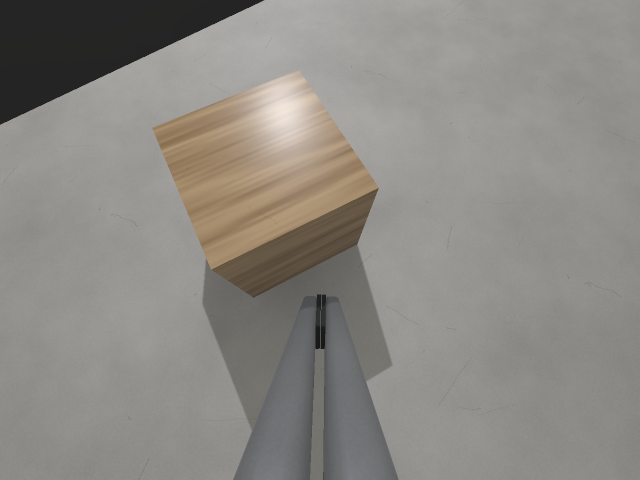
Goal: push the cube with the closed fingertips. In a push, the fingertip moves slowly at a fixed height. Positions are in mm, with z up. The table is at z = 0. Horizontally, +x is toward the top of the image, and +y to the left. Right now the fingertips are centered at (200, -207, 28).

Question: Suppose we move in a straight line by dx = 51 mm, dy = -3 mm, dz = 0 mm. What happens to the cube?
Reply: It slides, and turns counterclockwise by about 30° (seen from above).

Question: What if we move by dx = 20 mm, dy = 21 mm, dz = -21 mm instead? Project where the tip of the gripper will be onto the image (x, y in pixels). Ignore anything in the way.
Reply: (279, 271)

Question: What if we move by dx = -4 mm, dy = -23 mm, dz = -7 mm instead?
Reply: (372, 317)
